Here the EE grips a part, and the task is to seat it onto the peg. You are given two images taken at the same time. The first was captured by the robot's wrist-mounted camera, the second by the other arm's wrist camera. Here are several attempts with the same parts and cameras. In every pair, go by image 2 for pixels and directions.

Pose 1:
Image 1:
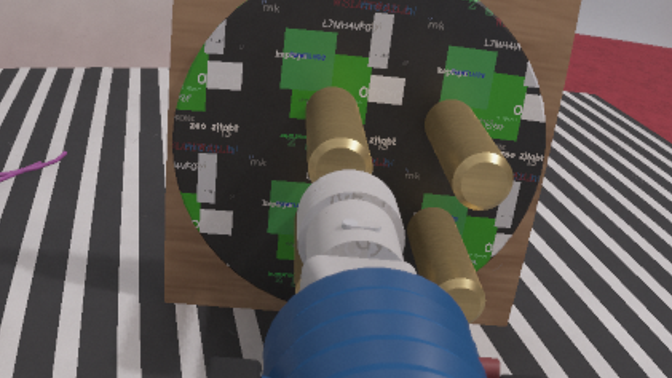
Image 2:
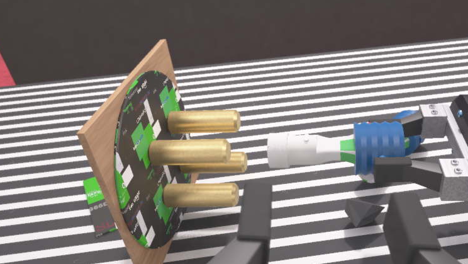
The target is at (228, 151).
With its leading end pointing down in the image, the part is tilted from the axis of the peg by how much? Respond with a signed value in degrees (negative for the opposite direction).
0

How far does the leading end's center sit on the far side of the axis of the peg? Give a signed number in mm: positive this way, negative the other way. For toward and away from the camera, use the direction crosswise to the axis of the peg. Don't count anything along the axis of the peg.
0.0

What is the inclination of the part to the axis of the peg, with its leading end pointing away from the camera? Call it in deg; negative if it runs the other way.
0

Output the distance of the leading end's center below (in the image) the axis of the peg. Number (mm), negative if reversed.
0.0

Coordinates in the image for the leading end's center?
(269, 150)

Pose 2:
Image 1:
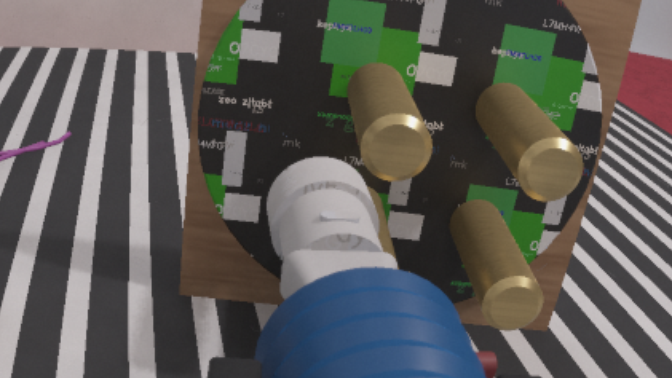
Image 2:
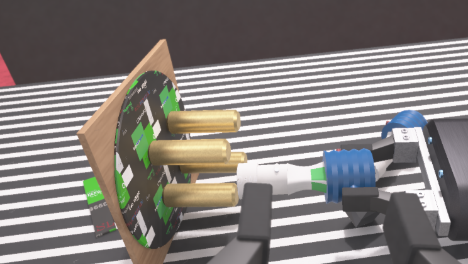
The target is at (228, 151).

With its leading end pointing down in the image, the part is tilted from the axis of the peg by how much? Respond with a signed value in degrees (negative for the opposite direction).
2

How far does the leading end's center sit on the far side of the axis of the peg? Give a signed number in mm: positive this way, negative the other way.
-6.6

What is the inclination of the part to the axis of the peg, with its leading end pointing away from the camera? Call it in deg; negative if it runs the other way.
-6

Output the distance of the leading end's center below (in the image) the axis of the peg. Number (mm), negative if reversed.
20.4

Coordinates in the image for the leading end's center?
(239, 181)

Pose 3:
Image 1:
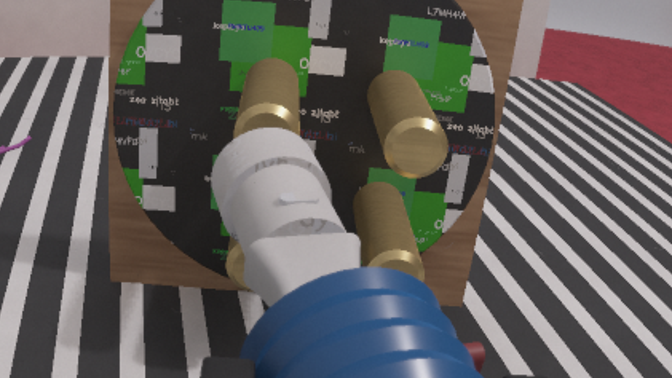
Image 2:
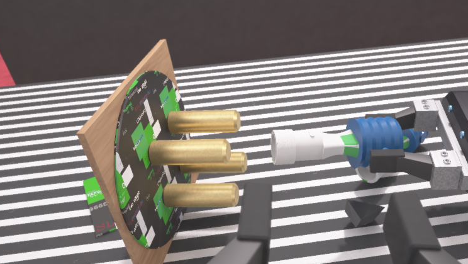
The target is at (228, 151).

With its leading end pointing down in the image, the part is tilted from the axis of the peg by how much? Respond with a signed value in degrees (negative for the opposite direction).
2

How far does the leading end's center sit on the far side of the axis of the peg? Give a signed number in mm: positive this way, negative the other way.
-1.4

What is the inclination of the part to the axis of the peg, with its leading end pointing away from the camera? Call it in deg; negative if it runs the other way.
-18

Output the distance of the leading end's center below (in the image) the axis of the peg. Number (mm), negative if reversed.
-2.0

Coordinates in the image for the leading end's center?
(273, 147)

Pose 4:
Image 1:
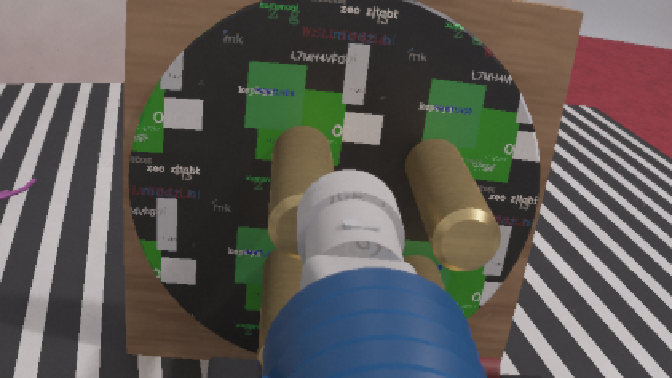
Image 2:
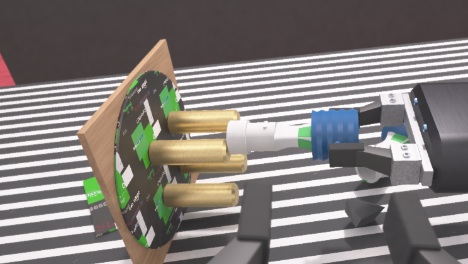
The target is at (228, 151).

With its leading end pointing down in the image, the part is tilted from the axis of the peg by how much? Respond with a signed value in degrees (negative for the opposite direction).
0

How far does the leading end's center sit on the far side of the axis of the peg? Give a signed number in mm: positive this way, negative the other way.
5.2

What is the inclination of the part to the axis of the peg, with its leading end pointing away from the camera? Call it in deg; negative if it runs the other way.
0

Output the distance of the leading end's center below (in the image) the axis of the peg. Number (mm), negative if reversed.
-9.5

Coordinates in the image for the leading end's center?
(230, 137)

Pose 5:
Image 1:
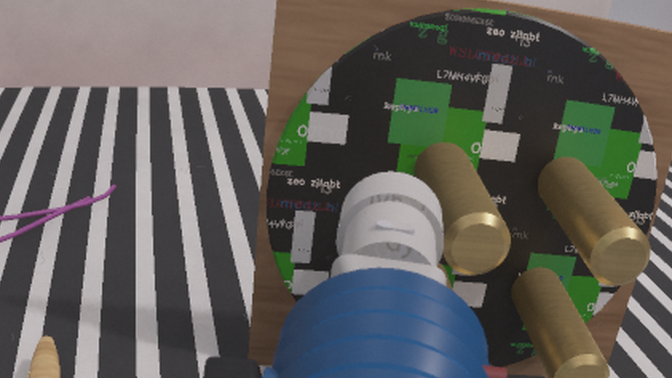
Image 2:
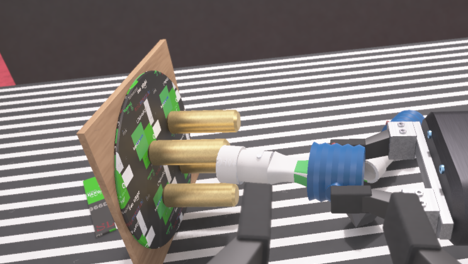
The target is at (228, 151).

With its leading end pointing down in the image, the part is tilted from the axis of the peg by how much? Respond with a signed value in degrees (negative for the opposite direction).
-5

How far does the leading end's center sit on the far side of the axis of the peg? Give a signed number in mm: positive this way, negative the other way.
-22.7

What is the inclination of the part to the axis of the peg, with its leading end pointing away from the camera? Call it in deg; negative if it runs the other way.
6

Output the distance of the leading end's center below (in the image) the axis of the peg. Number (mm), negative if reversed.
8.2

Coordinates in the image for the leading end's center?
(222, 163)

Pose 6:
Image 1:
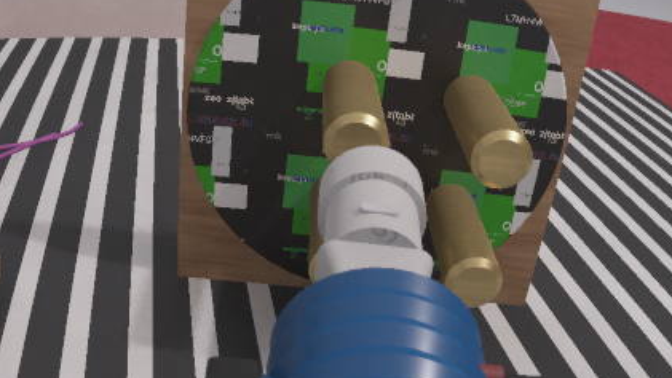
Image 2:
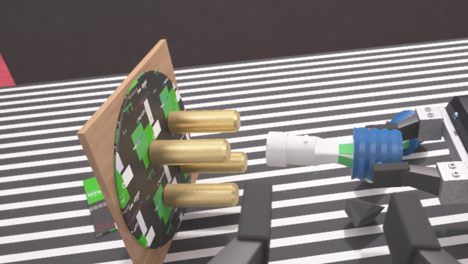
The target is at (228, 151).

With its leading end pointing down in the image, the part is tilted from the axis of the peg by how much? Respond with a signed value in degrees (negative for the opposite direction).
-4

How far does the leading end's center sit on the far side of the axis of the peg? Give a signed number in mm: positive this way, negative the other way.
1.6

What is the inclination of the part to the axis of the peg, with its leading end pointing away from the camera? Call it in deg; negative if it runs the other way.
0

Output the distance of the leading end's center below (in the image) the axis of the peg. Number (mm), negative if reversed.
-1.3

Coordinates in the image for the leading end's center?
(268, 148)
